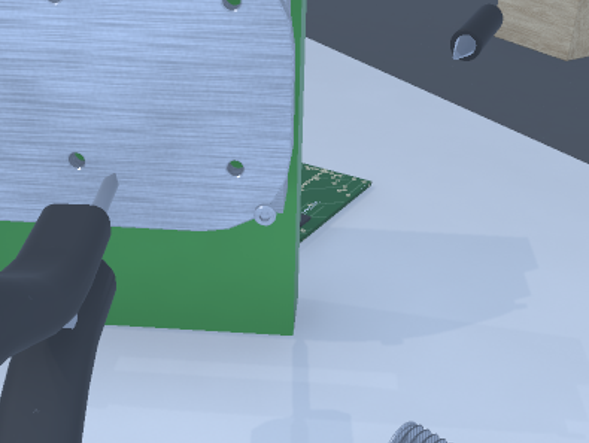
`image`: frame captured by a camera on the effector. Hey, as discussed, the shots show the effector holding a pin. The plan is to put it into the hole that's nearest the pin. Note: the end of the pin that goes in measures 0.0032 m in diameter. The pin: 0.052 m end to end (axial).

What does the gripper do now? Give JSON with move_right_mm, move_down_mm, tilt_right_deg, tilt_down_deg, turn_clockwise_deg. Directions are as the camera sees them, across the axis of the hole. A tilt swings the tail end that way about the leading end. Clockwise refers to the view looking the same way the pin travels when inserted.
{"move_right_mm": -9.4, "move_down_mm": -0.6, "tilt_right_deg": -5, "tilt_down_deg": 0, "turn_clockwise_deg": 0}
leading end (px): [114, 173]
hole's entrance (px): [76, 161]
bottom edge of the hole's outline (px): [77, 168]
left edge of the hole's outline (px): [68, 160]
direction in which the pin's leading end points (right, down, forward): [-0.01, -0.55, 0.83]
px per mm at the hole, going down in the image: 4.5
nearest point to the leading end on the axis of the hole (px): [69, 169]
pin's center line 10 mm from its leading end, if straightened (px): [101, 195]
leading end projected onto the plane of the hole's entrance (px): [120, 165]
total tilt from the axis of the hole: 5°
